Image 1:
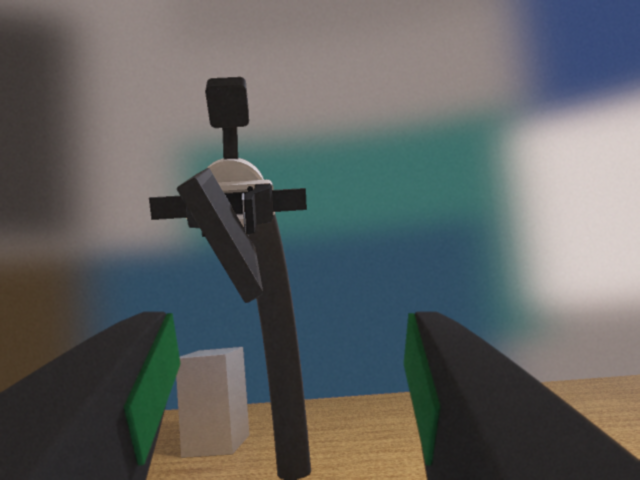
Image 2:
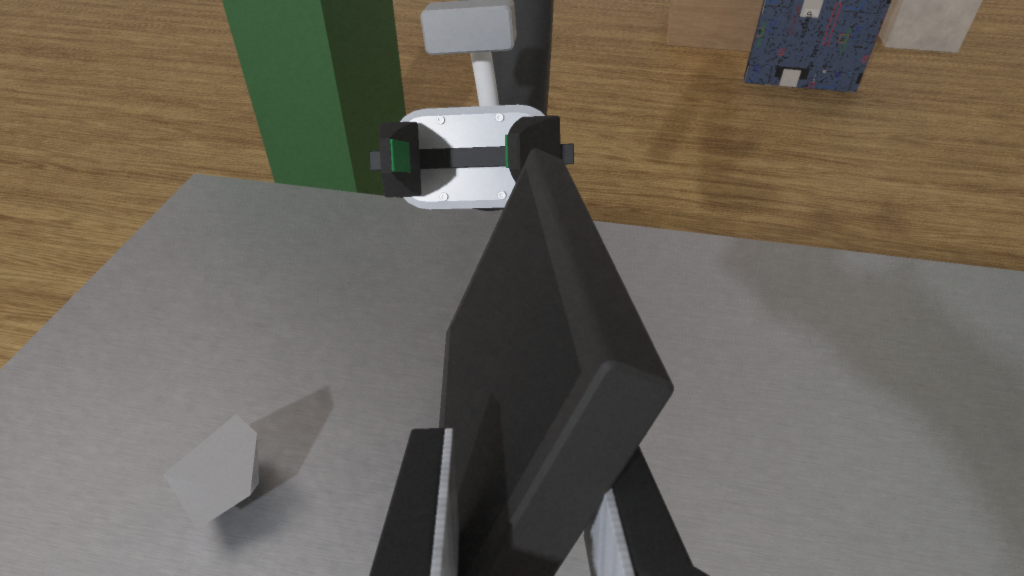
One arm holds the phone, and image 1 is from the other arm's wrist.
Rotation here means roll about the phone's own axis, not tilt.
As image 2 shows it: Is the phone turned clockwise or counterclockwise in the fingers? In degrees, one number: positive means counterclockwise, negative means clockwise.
-25
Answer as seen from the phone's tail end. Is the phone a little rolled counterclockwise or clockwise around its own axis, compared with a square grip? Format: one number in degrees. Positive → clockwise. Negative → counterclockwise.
25
